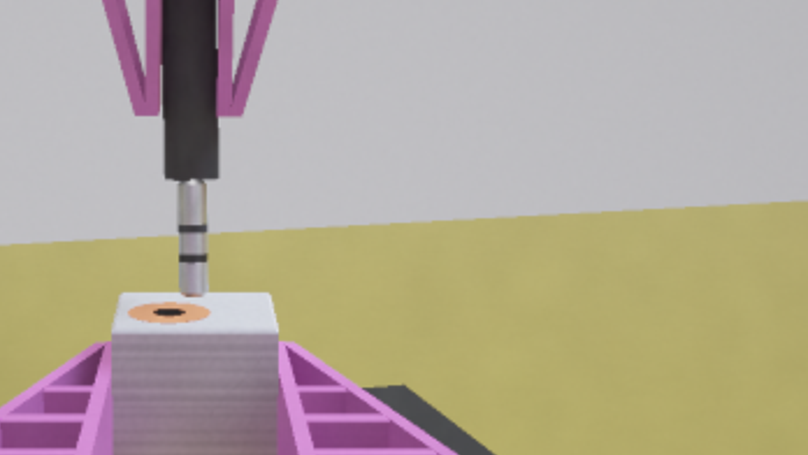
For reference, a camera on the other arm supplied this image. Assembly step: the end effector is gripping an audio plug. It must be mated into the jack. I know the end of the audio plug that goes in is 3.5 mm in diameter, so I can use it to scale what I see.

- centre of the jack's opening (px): (169, 312)
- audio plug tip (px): (194, 296)
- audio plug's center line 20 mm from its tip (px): (191, 128)
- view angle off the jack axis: 75°
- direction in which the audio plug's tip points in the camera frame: [0.02, 0.99, 0.15]
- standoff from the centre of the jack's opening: 2 mm
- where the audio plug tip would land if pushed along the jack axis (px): (194, 310)

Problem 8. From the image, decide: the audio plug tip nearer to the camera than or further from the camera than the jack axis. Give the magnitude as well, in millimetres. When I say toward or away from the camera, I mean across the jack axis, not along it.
further, 1 mm

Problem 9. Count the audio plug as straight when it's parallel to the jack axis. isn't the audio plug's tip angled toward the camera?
yes
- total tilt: 7°
